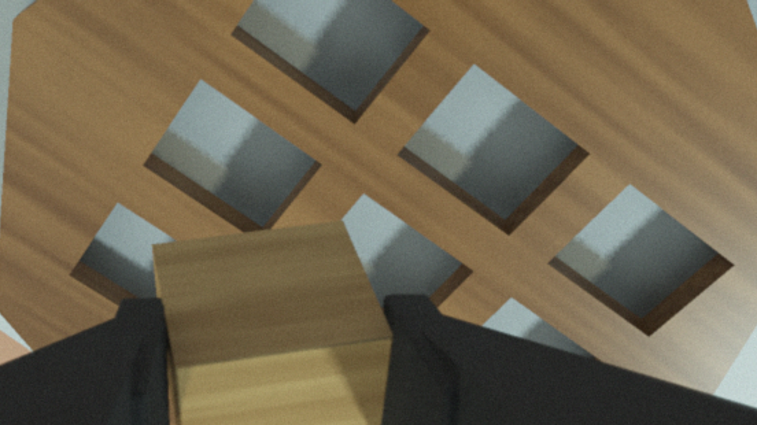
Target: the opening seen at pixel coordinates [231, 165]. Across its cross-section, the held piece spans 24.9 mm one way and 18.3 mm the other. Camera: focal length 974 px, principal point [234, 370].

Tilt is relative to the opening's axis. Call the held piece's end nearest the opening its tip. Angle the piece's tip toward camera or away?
away

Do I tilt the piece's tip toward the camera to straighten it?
No.

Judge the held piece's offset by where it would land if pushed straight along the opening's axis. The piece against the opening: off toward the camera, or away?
toward the camera

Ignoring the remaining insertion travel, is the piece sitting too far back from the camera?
No.

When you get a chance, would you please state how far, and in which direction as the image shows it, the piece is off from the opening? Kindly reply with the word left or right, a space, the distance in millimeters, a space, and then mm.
right 7.4 mm

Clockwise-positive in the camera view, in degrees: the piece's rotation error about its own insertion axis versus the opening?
-36°

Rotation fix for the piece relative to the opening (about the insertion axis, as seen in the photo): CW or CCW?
CW

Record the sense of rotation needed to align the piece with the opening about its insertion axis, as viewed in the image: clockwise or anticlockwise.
clockwise

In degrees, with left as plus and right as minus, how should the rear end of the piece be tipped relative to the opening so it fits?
+18°

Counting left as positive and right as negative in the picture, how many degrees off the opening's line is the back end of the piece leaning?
-18°
